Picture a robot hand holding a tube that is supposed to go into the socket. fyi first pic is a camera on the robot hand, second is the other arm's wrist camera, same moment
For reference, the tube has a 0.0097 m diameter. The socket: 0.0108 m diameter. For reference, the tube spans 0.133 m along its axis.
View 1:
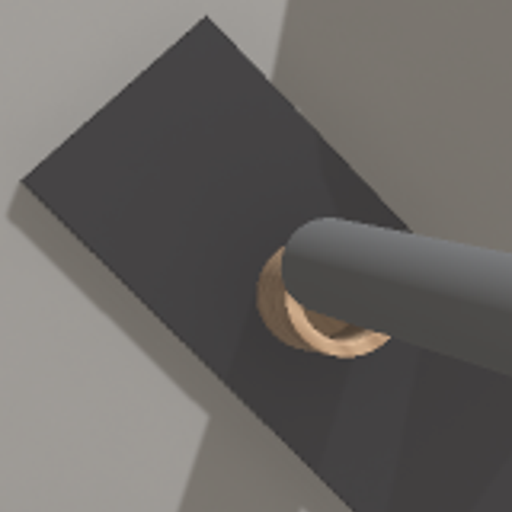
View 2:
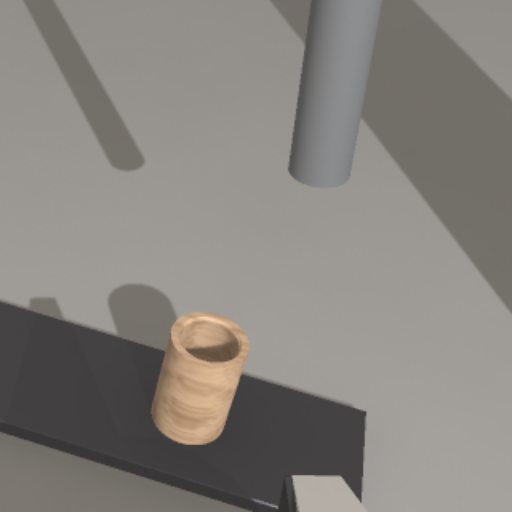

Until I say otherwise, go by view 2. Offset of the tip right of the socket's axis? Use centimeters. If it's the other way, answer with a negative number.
0.9
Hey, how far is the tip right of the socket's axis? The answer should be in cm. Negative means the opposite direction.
0.9
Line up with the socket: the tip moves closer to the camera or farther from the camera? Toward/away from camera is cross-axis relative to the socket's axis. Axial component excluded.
Closer
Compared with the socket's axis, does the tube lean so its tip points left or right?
Right
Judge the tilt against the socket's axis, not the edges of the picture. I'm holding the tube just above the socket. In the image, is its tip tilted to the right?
Yes
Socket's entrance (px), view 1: x=347, y=296
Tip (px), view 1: x=328, y=265
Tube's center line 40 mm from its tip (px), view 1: x=477, y=304
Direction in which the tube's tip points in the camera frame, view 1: [-0.51, -0.08, 0.86]
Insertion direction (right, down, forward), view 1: [-0.41, 0.00, 0.91]
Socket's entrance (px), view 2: x=210, y=339
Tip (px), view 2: x=319, y=171
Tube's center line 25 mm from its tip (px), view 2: x=342, y=22
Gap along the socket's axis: 3.6 cm
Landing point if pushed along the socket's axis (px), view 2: x=263, y=338
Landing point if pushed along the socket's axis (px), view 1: x=265, y=265
